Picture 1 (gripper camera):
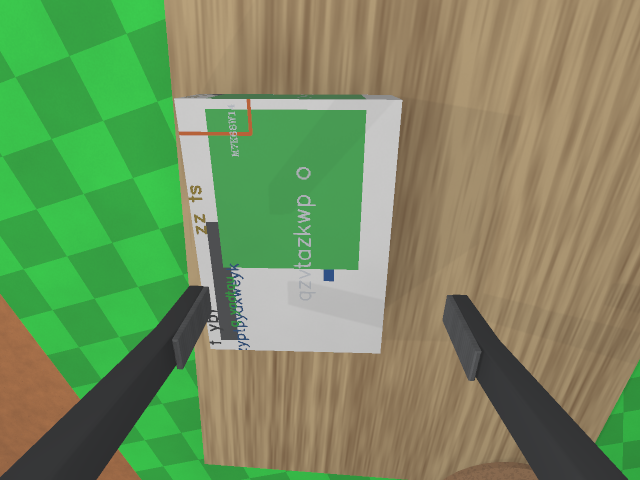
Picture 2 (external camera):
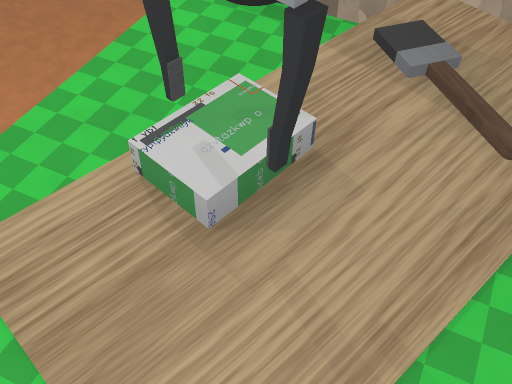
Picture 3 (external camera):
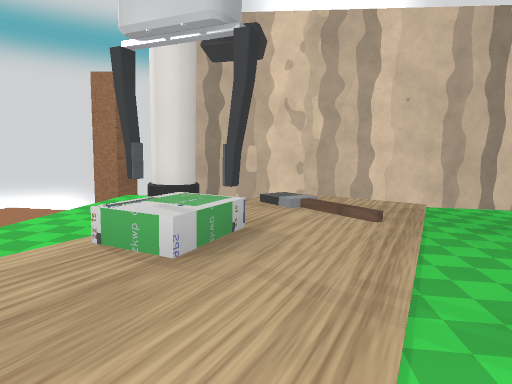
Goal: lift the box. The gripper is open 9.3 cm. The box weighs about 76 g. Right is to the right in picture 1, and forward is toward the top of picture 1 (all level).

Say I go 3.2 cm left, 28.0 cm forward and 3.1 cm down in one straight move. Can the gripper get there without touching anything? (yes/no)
yes
